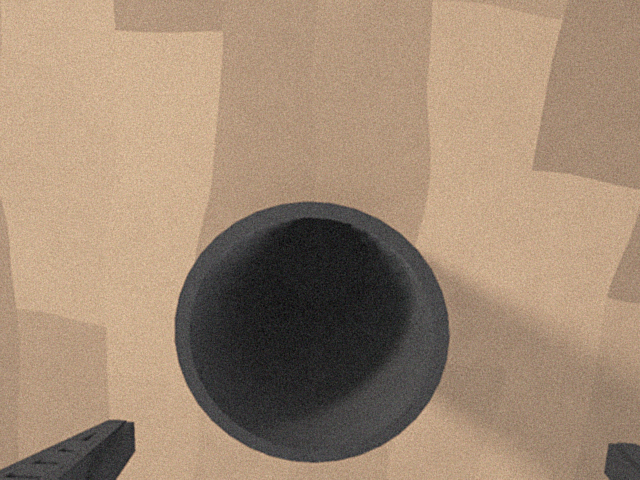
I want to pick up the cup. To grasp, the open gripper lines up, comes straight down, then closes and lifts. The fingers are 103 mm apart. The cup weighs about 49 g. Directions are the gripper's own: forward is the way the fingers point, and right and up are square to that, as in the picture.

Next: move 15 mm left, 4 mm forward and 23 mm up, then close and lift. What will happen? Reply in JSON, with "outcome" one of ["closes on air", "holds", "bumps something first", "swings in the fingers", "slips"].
{"outcome": "closes on air"}

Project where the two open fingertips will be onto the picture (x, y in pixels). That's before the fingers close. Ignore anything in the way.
(74, 328) and (537, 347)

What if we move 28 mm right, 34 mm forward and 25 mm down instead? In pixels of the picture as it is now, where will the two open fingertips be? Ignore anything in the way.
(278, 448) and (621, 464)

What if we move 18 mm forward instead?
(165, 393) and (562, 411)

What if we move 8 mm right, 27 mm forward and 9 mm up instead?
(203, 349) and (578, 365)

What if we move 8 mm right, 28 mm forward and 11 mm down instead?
(206, 412) and (568, 428)
